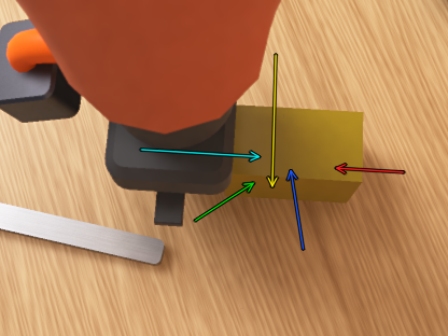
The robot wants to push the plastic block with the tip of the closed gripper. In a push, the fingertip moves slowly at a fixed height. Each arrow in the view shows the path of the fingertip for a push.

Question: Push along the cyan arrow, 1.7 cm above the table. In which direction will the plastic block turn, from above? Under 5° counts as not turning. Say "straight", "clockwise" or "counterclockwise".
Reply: straight
